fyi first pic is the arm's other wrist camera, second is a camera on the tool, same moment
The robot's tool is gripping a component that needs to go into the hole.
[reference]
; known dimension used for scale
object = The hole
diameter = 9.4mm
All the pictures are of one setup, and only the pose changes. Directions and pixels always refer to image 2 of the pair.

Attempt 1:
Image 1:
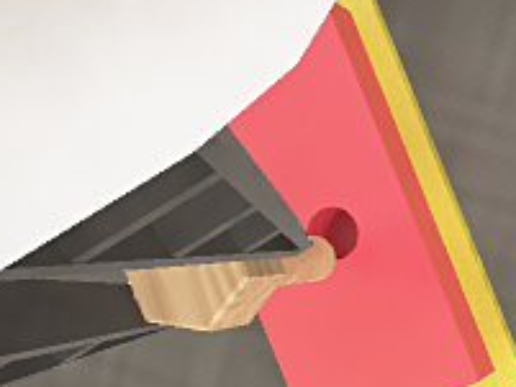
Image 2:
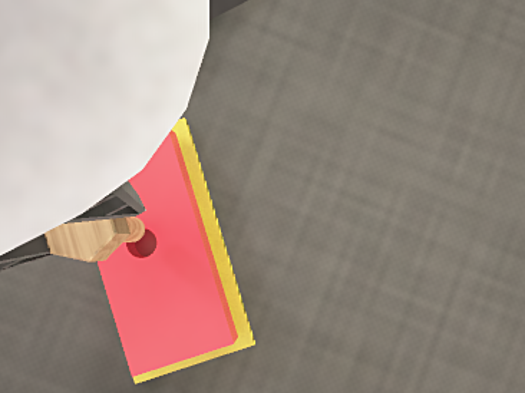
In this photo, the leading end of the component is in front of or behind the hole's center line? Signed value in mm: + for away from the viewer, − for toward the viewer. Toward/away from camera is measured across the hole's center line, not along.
0.4
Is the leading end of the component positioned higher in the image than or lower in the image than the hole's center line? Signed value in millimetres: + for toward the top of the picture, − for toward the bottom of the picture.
4.0
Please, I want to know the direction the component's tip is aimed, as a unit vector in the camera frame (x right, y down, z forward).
[-0.08, 0.04, 1.00]
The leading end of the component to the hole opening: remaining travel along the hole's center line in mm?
8.6 mm

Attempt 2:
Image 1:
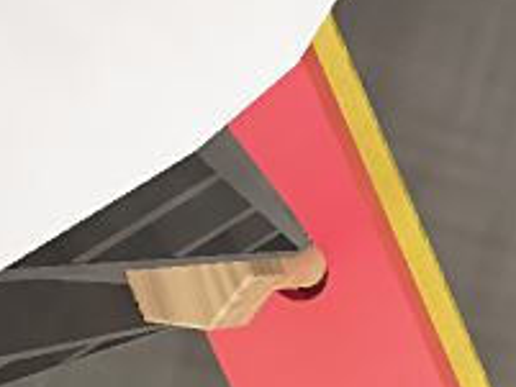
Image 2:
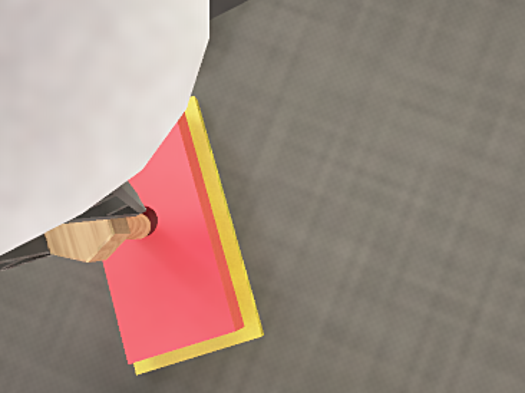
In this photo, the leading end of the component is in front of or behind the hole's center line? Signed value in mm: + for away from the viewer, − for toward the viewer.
0.6
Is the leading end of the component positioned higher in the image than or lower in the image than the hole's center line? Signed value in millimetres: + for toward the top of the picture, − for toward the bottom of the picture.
-1.7
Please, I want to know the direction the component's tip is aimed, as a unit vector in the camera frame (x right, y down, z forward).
[-0.02, 0.01, 1.00]
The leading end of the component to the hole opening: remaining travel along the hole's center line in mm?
0.6 mm

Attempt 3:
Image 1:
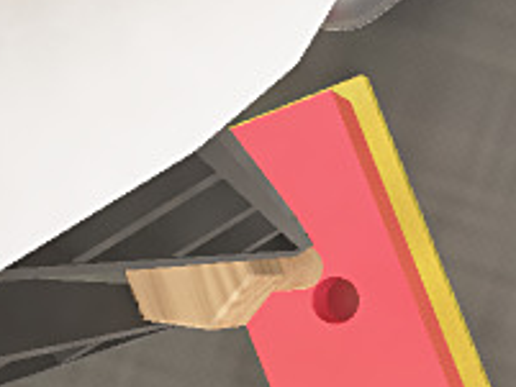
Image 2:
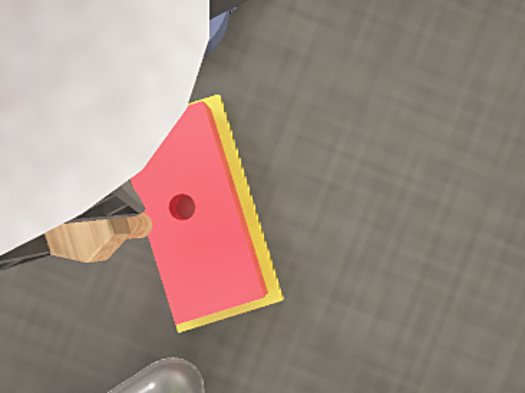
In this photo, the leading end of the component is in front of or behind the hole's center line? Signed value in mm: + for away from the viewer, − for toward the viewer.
4.0
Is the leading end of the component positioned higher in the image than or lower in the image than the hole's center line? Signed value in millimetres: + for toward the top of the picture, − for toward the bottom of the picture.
-6.3
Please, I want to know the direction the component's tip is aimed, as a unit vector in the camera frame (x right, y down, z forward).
[0.00, 0.00, 1.00]
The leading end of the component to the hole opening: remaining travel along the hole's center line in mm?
26.4 mm

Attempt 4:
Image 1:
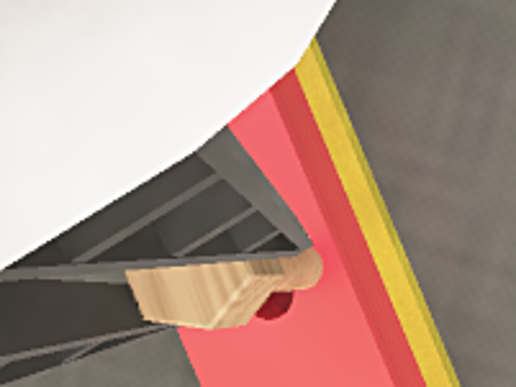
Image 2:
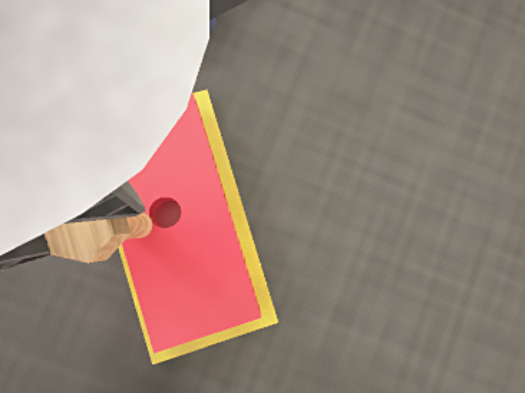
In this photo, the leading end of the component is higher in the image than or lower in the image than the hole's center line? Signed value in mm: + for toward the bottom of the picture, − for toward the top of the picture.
3.9
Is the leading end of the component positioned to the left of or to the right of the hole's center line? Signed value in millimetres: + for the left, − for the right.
6.9
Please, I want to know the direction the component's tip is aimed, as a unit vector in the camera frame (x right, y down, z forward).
[0.00, 0.00, 1.00]
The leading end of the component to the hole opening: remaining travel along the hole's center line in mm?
1.0 mm
